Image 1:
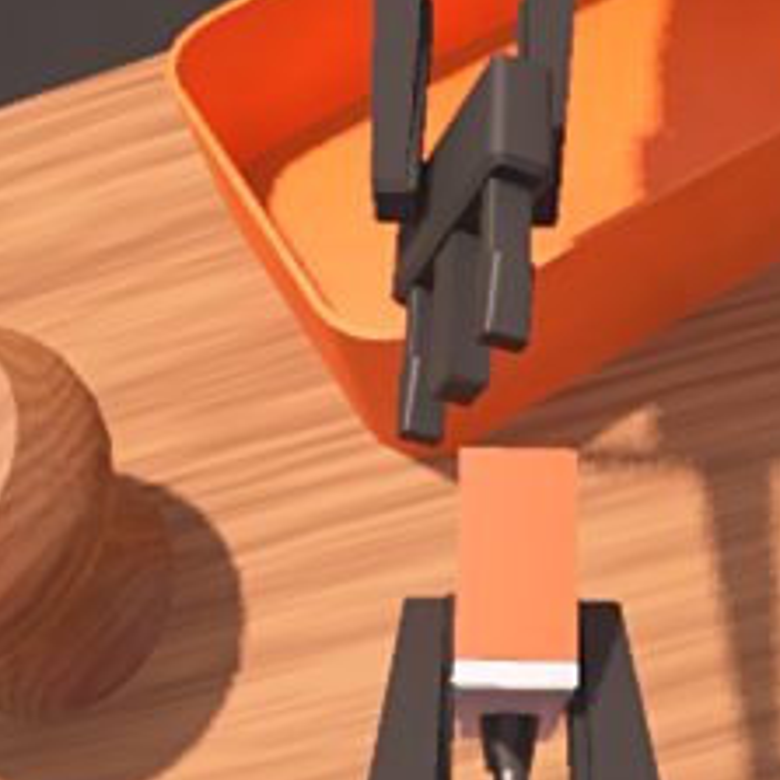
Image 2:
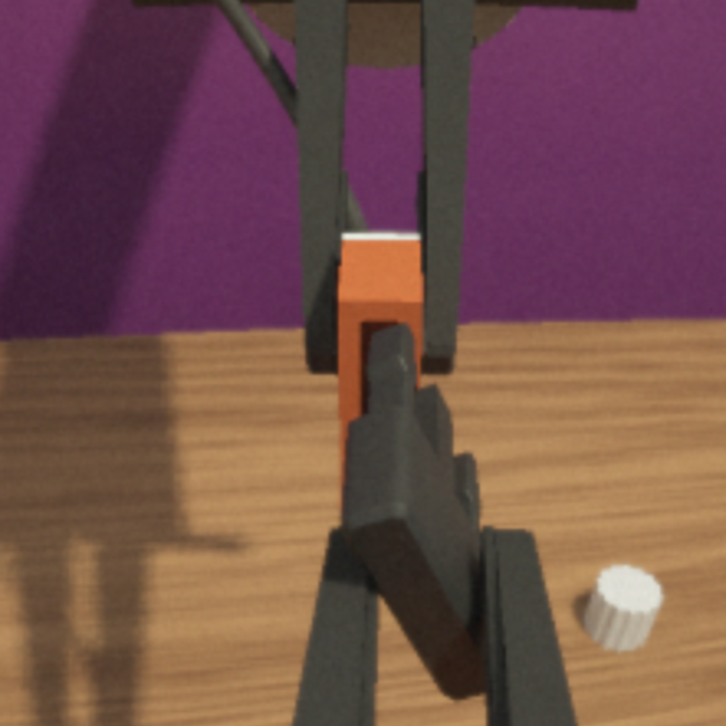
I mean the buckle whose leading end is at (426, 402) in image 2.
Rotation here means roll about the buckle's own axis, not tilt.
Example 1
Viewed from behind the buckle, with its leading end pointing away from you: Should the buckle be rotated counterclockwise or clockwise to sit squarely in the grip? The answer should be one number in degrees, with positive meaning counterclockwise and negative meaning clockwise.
-23

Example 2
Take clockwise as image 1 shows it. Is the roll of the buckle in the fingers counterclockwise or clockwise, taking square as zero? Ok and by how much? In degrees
23 degrees clockwise
